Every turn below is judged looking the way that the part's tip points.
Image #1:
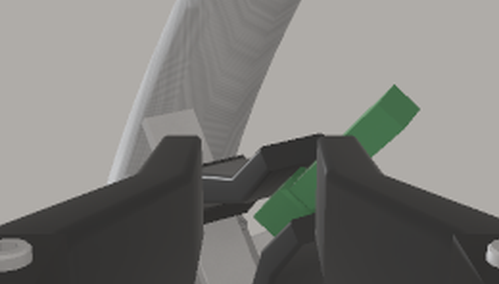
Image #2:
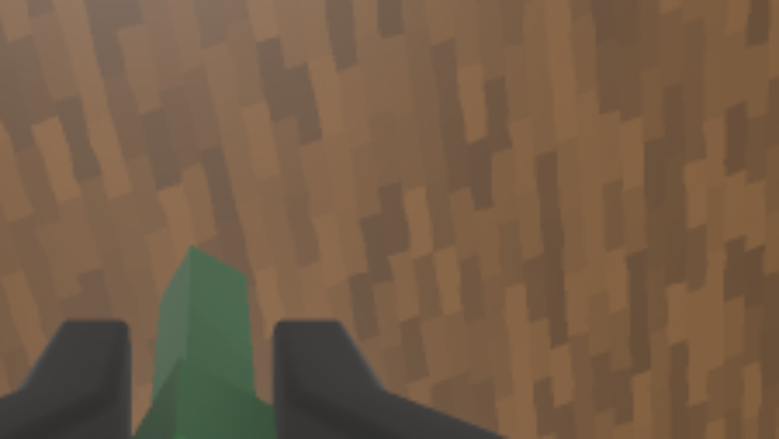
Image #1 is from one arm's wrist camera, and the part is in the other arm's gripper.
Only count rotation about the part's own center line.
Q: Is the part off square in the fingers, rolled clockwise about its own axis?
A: Yes

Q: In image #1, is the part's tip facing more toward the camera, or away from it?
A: Toward
